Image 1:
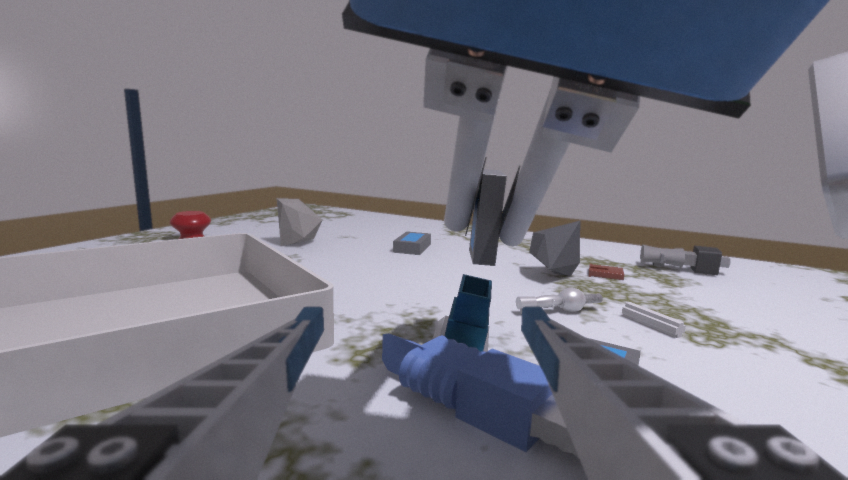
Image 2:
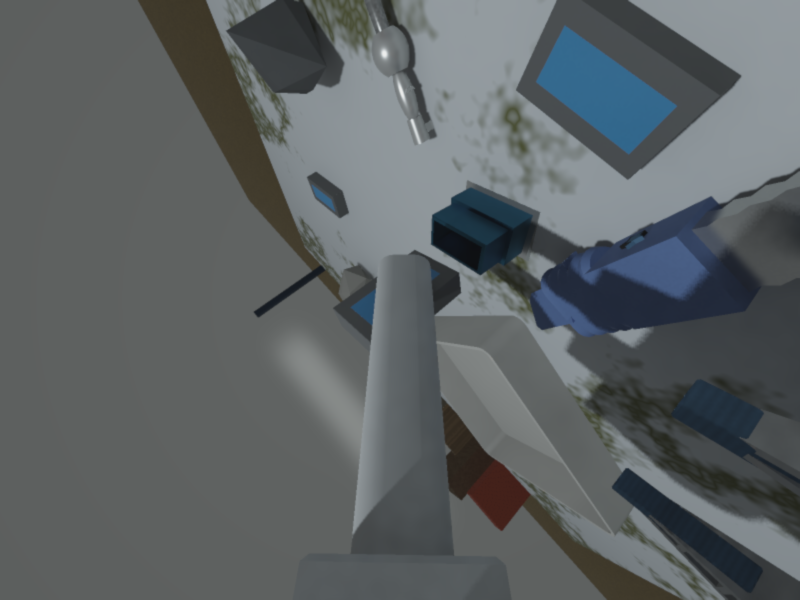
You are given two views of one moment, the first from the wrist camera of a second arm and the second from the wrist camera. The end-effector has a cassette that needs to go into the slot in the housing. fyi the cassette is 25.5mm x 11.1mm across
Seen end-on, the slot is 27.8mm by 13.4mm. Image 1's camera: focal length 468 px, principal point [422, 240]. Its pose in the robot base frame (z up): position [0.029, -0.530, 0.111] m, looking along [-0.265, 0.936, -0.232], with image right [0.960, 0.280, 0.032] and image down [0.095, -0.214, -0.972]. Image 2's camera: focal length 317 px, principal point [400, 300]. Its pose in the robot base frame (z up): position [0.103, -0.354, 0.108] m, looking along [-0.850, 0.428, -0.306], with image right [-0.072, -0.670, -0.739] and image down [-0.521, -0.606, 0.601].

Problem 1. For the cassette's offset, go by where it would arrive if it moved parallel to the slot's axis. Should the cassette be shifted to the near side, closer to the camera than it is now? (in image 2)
No
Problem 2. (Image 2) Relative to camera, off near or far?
Near
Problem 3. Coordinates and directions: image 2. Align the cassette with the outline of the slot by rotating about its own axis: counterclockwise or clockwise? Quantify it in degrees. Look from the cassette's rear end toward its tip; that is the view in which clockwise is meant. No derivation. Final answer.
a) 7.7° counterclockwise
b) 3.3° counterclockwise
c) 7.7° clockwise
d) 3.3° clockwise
c
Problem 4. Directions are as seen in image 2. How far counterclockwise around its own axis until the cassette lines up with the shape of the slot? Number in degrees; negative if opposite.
-7.7
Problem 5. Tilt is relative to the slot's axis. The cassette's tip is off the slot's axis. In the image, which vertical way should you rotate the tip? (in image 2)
Down
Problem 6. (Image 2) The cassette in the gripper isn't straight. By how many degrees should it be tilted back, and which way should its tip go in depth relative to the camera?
4.4°, tip away from the camera
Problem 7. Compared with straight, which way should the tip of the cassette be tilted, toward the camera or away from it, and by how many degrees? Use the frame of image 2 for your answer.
Away from the camera, 4.4°
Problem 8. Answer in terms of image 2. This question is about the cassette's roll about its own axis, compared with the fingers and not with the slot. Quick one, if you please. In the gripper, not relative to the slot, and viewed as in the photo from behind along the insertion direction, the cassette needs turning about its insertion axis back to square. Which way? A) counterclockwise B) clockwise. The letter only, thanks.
B
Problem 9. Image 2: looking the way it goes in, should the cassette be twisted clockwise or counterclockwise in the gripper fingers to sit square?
clockwise
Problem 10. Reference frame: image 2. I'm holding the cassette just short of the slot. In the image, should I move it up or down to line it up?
up
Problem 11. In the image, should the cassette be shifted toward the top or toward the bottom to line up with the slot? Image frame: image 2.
Toward the top
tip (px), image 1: [481, 257]
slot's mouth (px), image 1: [476, 285]
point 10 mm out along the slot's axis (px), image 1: [480, 268]
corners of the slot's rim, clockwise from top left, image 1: [465, 275], [489, 280], [487, 297], [461, 291]
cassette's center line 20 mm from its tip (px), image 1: [486, 219]
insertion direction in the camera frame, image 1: [-0.18, 0.95, 0.25]
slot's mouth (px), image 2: [455, 245]
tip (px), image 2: [437, 270]
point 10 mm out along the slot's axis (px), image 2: [439, 254]
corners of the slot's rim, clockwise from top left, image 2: [433, 219], [481, 247], [477, 271], [432, 243]
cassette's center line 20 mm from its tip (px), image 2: [402, 297]
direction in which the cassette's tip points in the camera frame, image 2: [0.74, -0.57, 0.35]
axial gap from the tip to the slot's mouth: 17 mm
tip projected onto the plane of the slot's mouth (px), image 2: [464, 252]
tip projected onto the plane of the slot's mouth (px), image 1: [474, 289]
